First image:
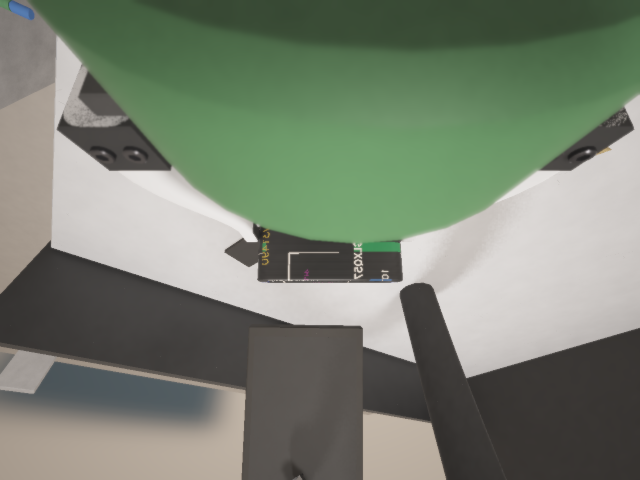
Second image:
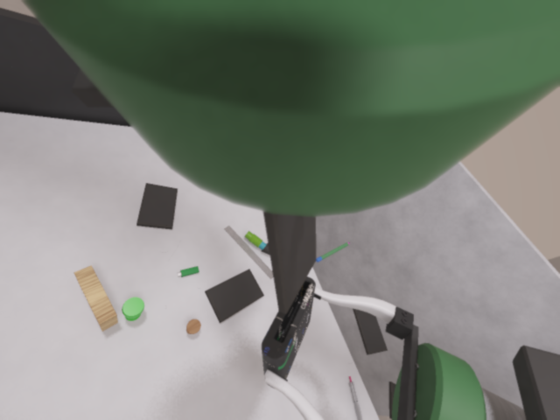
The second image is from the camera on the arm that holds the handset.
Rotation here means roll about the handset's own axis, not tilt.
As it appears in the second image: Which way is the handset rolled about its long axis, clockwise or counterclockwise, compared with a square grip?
Clockwise
